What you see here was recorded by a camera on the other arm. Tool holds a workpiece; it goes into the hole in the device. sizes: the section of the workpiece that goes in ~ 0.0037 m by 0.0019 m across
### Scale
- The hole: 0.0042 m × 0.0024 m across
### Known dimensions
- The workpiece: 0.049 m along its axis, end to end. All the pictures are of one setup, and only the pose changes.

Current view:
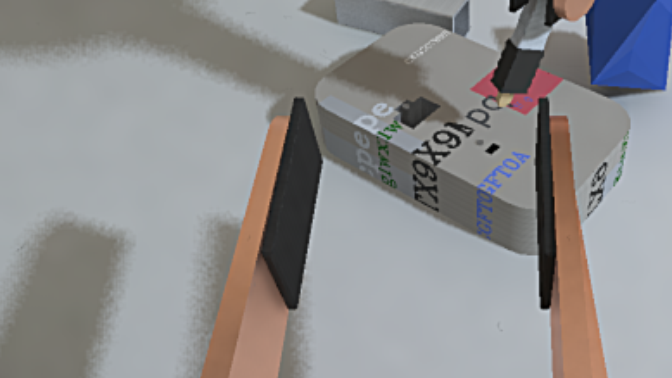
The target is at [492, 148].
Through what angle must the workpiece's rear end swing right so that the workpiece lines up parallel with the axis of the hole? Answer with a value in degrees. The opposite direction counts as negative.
-19

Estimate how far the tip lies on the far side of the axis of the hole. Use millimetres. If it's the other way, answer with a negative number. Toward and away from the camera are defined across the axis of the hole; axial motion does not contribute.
2.8

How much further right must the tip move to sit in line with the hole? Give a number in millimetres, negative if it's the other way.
-2.0
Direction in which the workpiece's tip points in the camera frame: [-0.35, 0.78, 0.51]
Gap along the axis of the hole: 12.5 mm

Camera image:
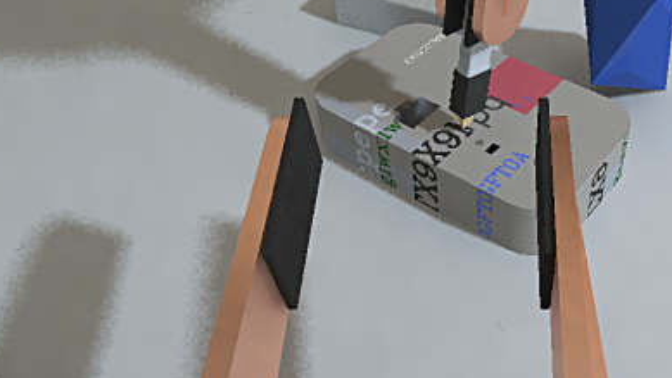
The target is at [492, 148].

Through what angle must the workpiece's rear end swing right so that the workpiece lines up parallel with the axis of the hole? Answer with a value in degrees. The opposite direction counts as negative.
-7

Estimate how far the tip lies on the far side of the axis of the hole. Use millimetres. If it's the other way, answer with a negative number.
6.0

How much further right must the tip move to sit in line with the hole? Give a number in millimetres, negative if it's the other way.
7.5
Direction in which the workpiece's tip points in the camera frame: [-0.15, 0.76, 0.64]
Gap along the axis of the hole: 3.0 mm

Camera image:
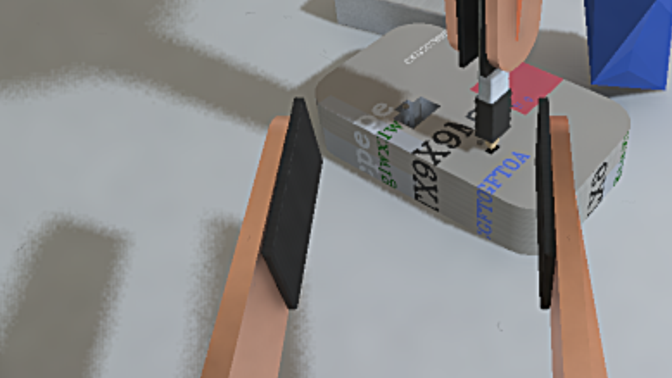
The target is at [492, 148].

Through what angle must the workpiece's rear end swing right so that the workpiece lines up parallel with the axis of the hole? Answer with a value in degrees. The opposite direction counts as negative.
0

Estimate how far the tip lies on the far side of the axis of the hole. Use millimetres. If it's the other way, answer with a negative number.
0.0

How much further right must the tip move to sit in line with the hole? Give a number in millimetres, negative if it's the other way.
0.0
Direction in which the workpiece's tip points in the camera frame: [-0.02, 0.72, 0.69]
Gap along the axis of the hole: 0.7 mm

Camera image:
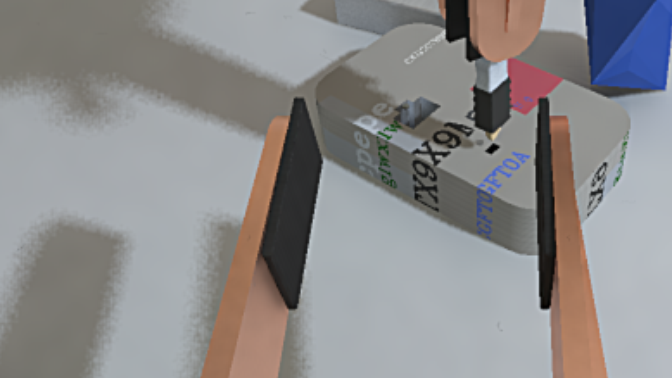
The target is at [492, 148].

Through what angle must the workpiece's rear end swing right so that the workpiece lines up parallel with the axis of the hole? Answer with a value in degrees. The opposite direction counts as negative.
2

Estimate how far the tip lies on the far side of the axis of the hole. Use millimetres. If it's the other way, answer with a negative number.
-1.9

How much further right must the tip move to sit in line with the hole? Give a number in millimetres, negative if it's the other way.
-0.1
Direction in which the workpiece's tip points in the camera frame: [0.01, 0.74, 0.67]
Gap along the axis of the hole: 5.4 mm

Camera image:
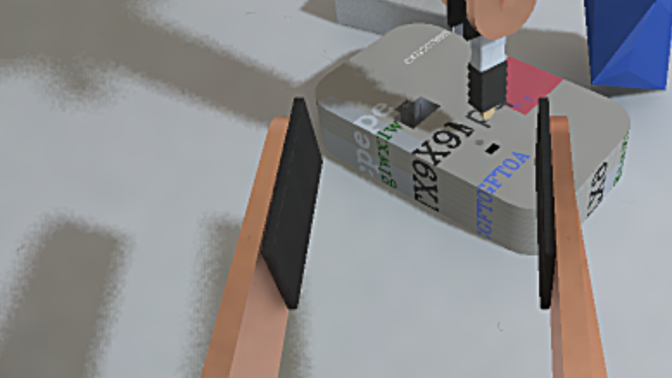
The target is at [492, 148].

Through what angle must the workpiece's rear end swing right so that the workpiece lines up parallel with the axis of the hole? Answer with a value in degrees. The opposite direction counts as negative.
0

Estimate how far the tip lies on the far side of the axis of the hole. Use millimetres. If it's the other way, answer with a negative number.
3.1

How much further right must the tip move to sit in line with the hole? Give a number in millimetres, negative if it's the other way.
1.5
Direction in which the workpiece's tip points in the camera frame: [-0.02, 0.72, 0.69]
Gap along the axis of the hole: 8.0 mm

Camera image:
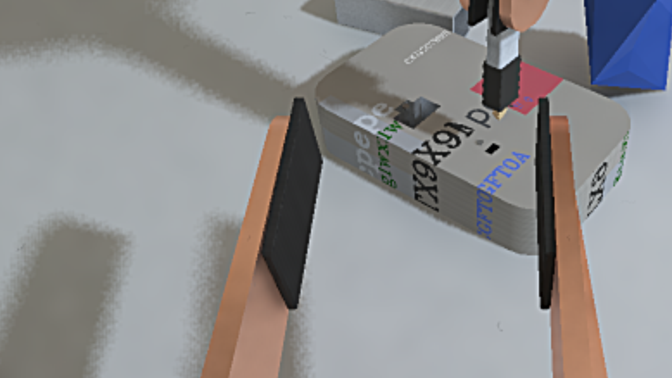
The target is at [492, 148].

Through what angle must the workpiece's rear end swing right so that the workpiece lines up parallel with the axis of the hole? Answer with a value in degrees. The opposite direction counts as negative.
-1

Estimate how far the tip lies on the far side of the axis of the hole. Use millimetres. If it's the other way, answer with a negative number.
0.0

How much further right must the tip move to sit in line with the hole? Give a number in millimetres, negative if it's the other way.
-1.7
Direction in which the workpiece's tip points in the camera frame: [-0.04, 0.74, 0.67]
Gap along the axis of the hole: 10.9 mm

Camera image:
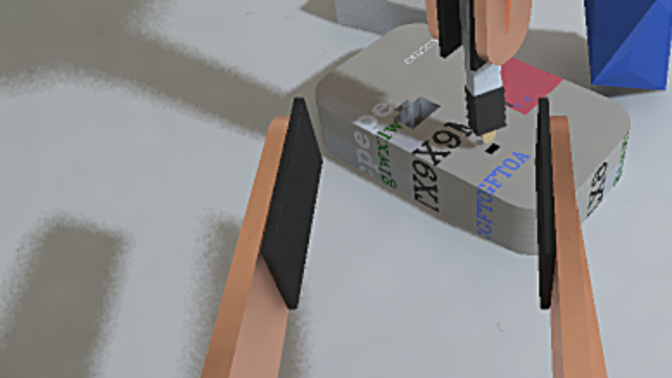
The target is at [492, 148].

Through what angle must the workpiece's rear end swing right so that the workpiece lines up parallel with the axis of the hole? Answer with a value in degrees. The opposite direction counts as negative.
4

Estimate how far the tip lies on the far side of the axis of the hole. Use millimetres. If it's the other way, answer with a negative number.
-1.4

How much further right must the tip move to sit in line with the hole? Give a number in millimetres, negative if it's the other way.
1.1
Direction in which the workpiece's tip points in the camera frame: [0.04, 0.72, 0.69]
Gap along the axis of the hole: 4.0 mm

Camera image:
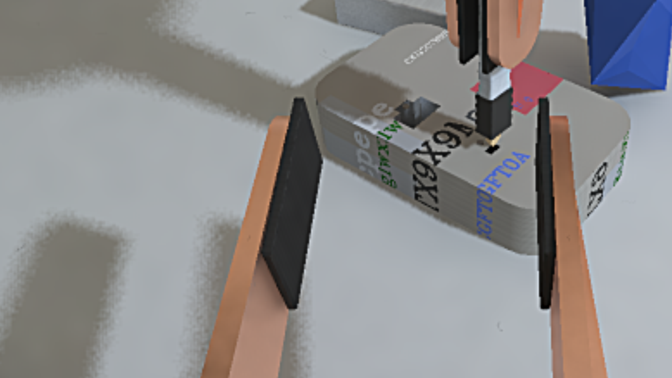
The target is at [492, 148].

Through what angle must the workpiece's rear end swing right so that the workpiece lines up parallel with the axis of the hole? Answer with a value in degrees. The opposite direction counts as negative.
0

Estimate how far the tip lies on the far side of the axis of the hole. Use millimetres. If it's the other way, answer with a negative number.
1.3

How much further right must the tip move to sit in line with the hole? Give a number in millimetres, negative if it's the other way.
-0.2
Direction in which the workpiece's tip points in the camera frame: [-0.02, 0.72, 0.69]
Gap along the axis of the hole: 0.6 mm
